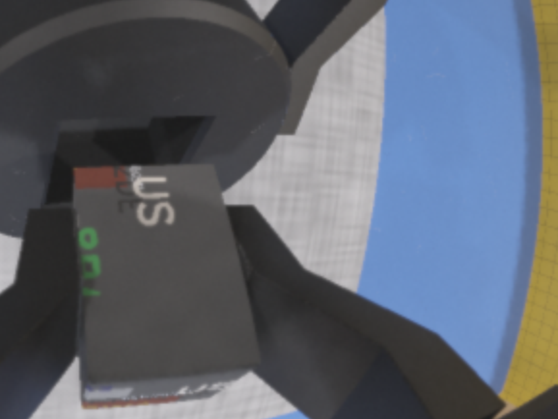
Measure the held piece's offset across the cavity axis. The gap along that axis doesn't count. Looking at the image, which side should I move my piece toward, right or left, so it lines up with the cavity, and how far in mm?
Left, 0.7 mm

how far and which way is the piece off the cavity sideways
0.7 mm right

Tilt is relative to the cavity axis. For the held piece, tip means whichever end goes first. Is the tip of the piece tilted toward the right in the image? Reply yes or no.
yes

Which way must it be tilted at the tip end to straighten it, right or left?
left

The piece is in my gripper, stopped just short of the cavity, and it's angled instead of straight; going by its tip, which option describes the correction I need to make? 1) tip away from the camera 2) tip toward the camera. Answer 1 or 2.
2

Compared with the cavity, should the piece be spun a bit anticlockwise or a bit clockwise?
clockwise

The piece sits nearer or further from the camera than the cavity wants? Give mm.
Nearer, 1.9 mm.

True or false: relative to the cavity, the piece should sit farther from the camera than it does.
True

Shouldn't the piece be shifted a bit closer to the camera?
No
